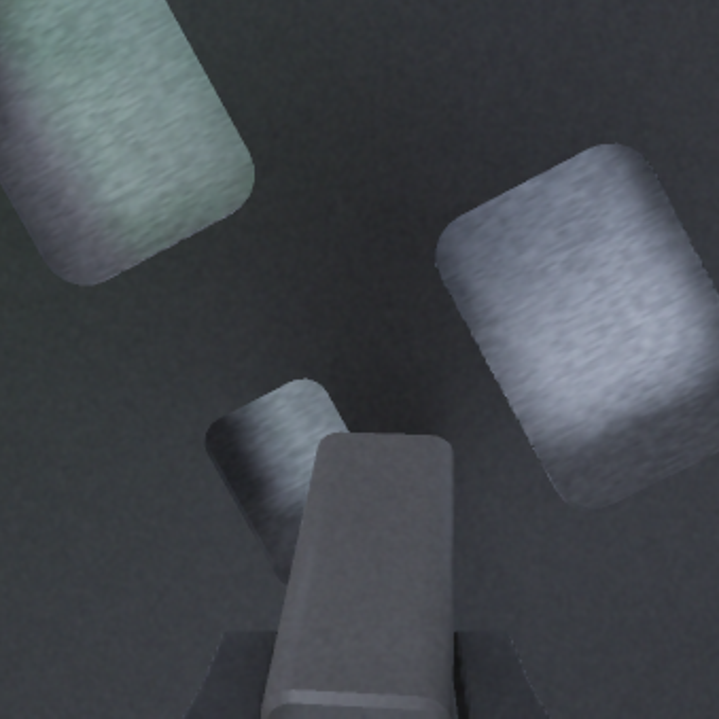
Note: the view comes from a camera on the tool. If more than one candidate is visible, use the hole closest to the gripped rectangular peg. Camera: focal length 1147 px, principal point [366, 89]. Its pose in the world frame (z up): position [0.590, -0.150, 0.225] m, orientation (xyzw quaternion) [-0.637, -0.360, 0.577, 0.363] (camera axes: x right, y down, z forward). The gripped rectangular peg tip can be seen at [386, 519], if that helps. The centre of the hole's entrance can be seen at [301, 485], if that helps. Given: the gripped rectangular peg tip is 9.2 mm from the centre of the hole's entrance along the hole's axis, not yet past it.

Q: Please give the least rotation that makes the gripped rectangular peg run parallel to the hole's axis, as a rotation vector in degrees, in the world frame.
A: [-1, -7, 7]
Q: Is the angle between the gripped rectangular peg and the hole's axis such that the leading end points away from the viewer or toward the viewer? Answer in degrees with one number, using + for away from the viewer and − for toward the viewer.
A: -10
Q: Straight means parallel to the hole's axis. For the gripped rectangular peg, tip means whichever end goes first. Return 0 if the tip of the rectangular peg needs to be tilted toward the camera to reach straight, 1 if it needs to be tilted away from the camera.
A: 1
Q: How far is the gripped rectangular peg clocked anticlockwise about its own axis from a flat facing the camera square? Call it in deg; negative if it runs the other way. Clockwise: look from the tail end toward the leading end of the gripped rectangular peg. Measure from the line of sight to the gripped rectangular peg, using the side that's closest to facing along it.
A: 5
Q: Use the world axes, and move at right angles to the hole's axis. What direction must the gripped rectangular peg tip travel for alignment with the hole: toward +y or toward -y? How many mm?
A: 9.7 mm -y
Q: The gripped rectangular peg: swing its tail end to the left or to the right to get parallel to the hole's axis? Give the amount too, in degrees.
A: 2° right
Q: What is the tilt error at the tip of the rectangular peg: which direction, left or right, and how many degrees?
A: Right, 2°
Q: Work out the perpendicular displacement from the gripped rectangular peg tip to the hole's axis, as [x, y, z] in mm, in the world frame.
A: [-1.1, -9.7, 5.4]
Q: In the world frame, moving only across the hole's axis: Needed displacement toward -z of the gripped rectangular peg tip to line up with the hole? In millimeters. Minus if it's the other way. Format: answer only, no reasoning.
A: -5.4
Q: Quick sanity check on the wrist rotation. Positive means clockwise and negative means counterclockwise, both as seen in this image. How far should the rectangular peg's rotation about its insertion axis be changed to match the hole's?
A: -28°
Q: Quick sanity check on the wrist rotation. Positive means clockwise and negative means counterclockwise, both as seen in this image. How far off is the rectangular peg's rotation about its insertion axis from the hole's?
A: 28°
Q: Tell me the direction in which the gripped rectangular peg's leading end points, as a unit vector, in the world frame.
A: [-0.96, 0.24, 0.12]
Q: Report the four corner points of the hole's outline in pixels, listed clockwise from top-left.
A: [194, 431], [314, 369], [408, 538], [289, 598]
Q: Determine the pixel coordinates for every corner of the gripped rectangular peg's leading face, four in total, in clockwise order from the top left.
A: [322, 433], [449, 437], [447, 602], [326, 597]
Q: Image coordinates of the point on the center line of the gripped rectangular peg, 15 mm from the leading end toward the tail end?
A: [377, 603]
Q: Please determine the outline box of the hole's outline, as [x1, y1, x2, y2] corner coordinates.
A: [194, 369, 408, 598]
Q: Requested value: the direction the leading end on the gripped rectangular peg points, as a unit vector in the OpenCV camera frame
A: [0.08, -0.26, 0.96]
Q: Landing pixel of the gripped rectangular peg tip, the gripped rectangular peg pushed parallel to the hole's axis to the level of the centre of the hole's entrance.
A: [387, 486]
